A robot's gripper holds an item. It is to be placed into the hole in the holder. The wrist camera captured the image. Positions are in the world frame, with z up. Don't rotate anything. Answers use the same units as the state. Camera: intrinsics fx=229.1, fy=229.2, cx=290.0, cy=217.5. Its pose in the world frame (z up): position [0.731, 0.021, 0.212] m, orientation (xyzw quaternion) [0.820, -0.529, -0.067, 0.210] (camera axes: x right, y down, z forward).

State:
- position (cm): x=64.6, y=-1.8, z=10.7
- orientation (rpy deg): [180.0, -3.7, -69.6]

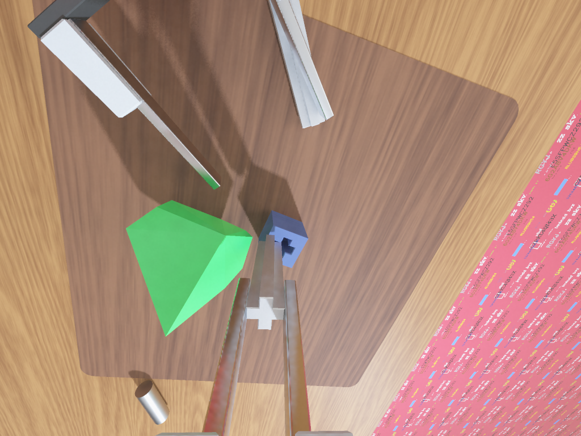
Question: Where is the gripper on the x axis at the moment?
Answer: 64.6 cm
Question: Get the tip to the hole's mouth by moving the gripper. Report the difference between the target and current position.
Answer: x=-0.3, y=-1.4, z=-0.8
